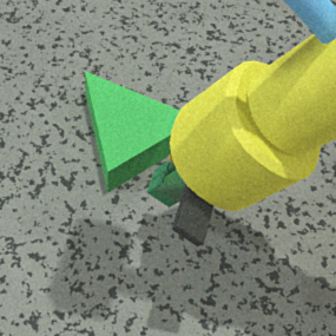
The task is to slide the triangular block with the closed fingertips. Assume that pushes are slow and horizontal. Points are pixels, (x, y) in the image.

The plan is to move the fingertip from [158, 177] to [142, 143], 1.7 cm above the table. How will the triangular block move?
It slides along with almost no turn.
